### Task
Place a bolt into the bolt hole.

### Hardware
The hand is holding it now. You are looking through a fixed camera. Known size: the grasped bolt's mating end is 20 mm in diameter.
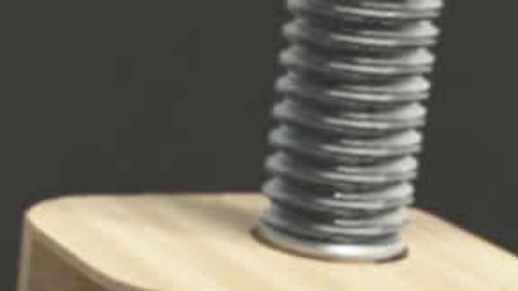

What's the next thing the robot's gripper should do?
It's lined up and straight, so slide it straight in.
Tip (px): (330, 241)
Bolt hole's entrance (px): (329, 242)
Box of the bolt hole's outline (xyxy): [249, 220, 409, 265]
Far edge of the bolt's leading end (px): (332, 224)
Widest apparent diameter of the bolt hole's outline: 161 px
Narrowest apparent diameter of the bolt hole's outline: 40 px
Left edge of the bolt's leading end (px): (262, 232)
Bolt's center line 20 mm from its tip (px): (351, 89)
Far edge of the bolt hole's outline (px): (332, 222)
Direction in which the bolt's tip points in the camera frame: [-0.10, 0.93, 0.37]
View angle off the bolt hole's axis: 76°
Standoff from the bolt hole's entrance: 0.02 cm
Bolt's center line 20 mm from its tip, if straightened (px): (351, 89)
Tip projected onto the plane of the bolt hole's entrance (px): (330, 242)
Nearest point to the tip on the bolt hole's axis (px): (329, 241)
